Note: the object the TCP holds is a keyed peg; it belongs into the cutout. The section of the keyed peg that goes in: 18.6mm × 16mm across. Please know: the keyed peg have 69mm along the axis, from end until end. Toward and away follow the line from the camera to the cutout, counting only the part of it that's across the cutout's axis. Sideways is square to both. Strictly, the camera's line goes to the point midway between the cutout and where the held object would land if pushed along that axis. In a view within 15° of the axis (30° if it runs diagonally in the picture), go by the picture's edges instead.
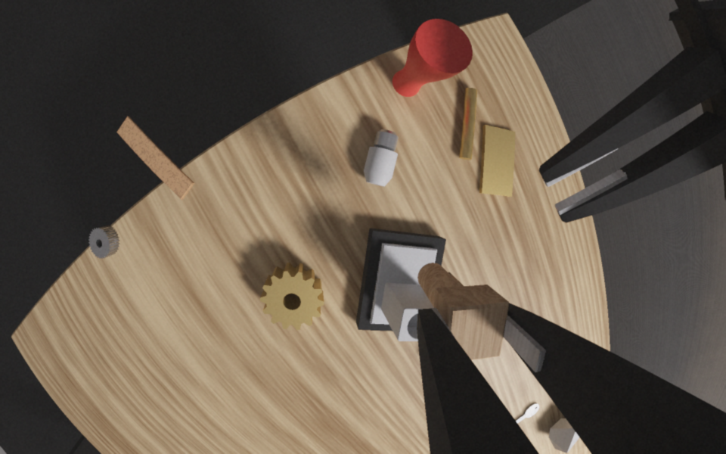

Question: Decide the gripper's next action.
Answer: Tilt the keyed peg's back end 6° right and 5° away from the camera, pivoting on its leading end. Roll it 9° clockwise, as seen from its back end. Move the keyed peg 23.2 mm left and 20.6 mm away from the camera. Then push it straight in.
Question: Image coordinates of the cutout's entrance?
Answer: (422, 325)
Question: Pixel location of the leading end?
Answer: (431, 276)
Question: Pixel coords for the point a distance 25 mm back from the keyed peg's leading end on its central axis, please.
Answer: (444, 292)
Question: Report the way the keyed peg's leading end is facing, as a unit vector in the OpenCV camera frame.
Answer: [-0.03, -0.14, 0.99]
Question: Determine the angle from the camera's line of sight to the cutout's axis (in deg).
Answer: 34
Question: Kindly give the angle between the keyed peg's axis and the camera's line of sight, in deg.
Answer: 23
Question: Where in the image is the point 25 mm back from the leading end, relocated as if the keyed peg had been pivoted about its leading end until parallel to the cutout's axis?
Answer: (450, 291)
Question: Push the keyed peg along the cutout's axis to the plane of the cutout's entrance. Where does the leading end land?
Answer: (430, 275)
